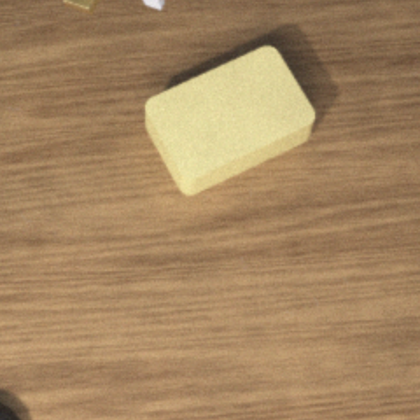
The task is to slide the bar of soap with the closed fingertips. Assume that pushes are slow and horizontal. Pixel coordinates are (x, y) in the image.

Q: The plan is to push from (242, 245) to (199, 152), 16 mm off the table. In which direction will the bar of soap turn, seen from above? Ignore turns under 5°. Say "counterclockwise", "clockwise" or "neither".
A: clockwise
